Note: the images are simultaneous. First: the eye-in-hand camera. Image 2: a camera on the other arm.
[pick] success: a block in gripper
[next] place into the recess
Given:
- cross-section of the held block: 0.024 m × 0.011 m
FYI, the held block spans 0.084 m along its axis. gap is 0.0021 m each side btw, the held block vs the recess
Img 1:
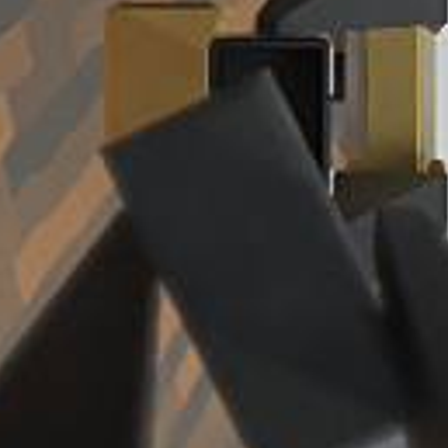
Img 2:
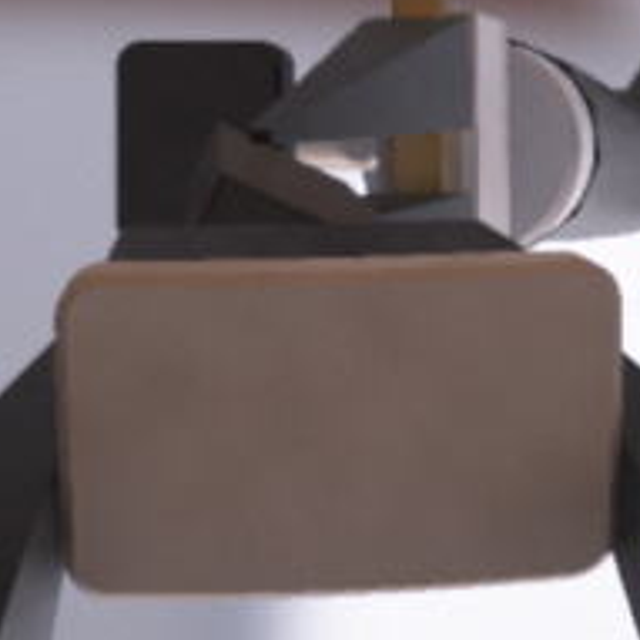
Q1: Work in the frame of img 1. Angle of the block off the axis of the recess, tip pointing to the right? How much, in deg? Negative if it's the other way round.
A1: 1

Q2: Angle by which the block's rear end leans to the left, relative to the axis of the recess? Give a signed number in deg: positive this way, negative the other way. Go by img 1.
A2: 1

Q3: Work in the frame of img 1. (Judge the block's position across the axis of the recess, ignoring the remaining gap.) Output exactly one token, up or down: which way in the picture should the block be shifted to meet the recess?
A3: up

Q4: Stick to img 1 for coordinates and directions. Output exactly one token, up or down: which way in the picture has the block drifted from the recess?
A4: down

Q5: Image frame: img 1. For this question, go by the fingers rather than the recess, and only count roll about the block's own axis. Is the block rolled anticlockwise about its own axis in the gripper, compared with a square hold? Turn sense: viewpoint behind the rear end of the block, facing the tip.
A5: yes

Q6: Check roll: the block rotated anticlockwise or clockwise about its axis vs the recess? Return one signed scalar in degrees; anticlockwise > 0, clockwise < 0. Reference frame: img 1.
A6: 26

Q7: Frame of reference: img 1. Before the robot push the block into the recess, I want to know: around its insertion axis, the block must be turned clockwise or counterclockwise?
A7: Clockwise

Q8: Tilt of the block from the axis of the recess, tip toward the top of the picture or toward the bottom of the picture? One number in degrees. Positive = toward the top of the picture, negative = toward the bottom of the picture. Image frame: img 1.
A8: 0
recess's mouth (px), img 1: [269, 145]
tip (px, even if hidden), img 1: [270, 176]
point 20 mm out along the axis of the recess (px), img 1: [269, 153]
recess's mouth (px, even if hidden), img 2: [304, 328]
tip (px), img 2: [302, 267]
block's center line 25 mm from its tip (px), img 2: [289, 232]
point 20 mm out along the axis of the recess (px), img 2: [289, 285]
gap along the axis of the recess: 31 mm
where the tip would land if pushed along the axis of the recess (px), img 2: [330, 328]
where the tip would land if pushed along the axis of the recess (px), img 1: [269, 159]

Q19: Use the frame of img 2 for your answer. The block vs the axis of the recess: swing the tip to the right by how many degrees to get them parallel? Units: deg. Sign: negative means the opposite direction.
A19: 0
